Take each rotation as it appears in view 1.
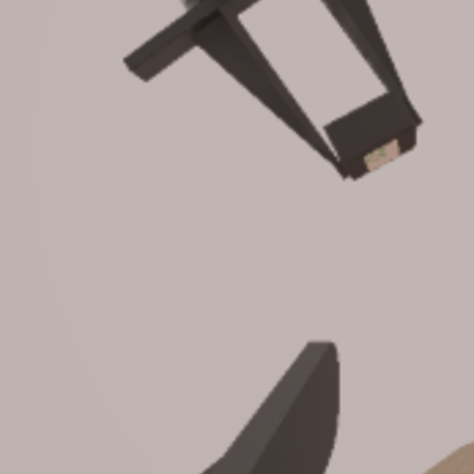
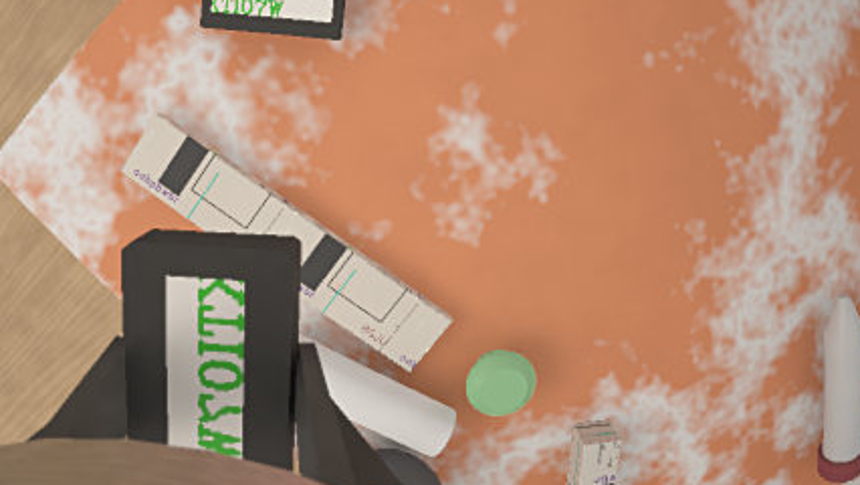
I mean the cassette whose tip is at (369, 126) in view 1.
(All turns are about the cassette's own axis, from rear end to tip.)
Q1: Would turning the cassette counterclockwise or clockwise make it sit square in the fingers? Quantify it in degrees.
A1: counterclockwise, 8 deg
